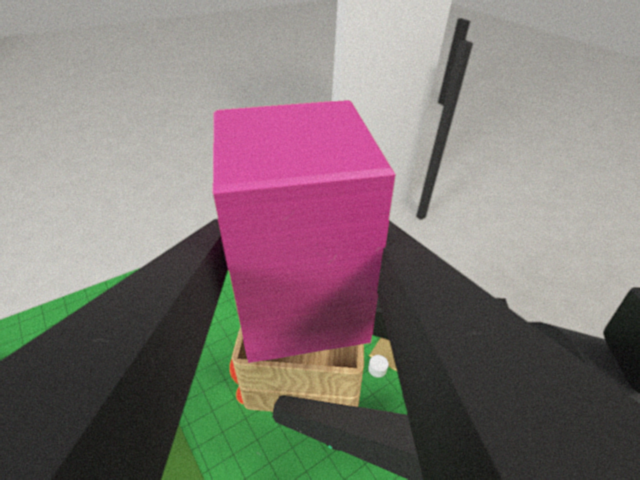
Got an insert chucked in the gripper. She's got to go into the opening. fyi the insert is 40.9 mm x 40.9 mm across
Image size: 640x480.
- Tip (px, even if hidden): [301, 306]
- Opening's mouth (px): [303, 315]
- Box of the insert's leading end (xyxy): [245, 263, 366, 361]
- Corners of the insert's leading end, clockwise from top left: [245, 276], [340, 263], [366, 342], [252, 361]
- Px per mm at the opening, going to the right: 2.5
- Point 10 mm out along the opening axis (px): [303, 298]
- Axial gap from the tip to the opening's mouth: 11.5 mm
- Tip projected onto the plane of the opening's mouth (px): [302, 326]
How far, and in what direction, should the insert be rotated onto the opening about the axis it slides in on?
16 degrees clockwise
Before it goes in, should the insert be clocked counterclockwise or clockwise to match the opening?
clockwise
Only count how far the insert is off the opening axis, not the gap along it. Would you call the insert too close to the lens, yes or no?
Yes
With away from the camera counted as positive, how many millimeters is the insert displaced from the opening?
-5.2 mm
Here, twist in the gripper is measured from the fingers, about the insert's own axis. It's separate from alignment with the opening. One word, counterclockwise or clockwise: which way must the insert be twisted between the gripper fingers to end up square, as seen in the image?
clockwise
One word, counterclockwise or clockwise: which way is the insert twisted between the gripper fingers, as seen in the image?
counterclockwise
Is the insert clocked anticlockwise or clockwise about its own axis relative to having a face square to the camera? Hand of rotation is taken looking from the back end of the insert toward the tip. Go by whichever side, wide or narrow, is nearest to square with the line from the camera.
Anticlockwise
